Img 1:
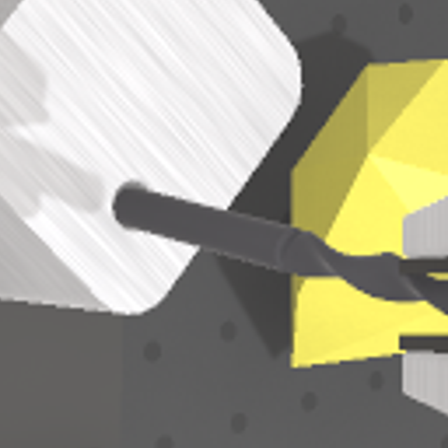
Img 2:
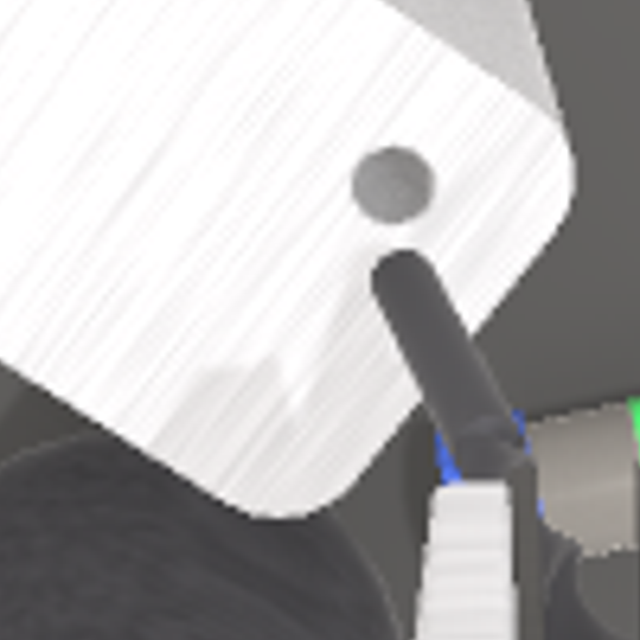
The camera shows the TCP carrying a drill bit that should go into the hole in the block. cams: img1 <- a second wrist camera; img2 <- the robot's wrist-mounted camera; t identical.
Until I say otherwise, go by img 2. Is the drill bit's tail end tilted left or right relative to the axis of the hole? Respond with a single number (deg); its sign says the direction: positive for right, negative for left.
8
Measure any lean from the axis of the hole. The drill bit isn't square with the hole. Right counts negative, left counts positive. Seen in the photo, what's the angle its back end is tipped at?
-8°
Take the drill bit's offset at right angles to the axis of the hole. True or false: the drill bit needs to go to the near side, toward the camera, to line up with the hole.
True
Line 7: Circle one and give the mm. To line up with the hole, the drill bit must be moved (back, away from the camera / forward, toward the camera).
Forward, toward the camera, 4.0 mm
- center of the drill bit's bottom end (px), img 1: [127, 205]
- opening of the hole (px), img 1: [134, 205]
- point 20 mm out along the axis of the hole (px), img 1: [263, 209]
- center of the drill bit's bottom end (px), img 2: [401, 277]
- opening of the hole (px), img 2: [392, 187]
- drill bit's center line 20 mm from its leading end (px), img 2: [471, 414]
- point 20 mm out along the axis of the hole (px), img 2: [410, 320]
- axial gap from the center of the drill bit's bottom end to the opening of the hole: 4.4 mm
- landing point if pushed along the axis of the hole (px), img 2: [398, 249]
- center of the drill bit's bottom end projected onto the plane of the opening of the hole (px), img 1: [101, 205]
